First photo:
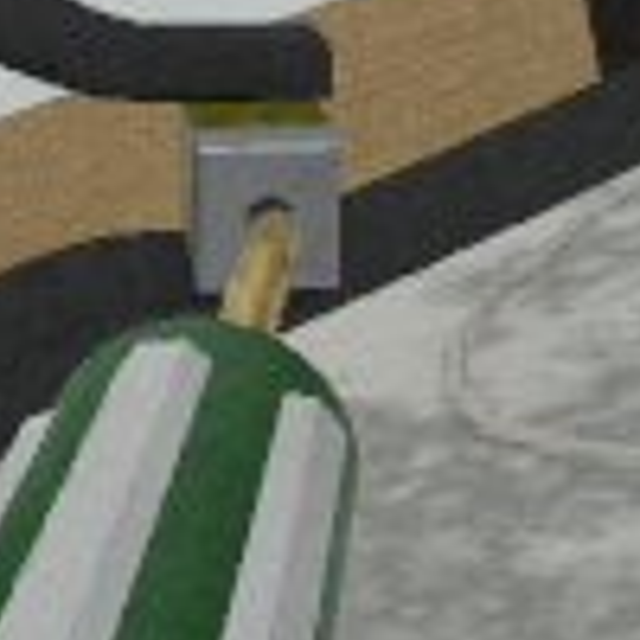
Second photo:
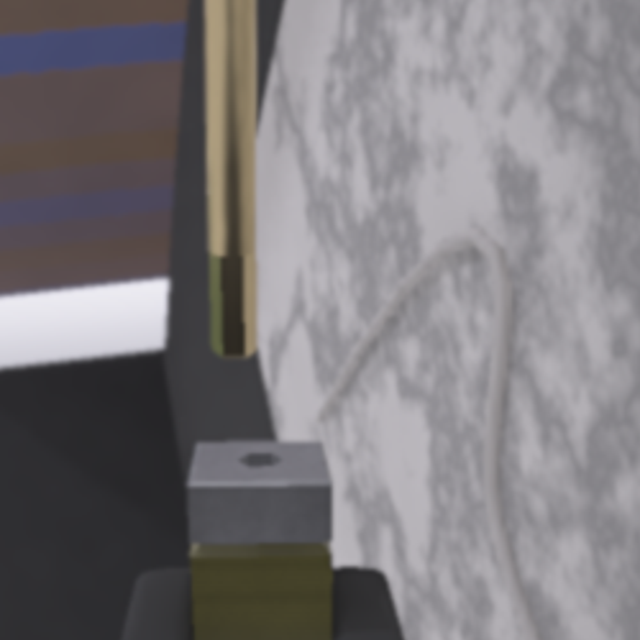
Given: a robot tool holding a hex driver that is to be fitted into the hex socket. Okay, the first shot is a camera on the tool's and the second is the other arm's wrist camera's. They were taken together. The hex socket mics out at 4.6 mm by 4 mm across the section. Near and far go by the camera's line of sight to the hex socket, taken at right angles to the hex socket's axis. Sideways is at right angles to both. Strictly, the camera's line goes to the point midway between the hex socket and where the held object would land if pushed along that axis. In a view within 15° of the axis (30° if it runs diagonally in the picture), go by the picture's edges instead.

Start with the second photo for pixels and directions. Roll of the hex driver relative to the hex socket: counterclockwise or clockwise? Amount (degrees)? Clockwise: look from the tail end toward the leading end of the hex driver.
Clockwise, 1°

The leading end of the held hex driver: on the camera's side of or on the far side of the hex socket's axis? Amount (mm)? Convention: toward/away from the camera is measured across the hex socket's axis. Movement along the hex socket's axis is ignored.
Camera's side, 0.6 mm

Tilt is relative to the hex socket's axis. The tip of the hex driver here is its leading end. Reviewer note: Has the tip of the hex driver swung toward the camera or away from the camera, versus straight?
The tip has swung 12° away from the camera.

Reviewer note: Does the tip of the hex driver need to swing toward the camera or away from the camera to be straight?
The tip needs to swing 12° toward the camera.

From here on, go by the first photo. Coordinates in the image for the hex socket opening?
(269, 219)

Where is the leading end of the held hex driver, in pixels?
(276, 230)

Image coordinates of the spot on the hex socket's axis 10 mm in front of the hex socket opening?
(282, 253)

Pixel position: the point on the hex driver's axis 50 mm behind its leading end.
(199, 469)

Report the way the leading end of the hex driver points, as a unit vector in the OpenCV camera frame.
[0.19, -0.19, 0.96]

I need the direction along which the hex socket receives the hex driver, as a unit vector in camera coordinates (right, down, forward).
[-0.02, -0.18, 0.98]

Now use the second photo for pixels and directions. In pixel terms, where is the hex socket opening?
(260, 459)

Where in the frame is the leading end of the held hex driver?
(234, 351)

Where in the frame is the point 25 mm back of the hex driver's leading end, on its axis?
(230, 84)

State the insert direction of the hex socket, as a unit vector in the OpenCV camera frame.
[0.01, 0.99, 0.12]

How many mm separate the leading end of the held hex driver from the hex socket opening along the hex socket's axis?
11.0 mm

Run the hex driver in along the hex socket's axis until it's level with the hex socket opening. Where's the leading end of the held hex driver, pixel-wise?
(236, 462)

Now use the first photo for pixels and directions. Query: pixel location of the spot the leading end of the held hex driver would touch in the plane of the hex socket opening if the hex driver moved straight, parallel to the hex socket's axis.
(262, 194)
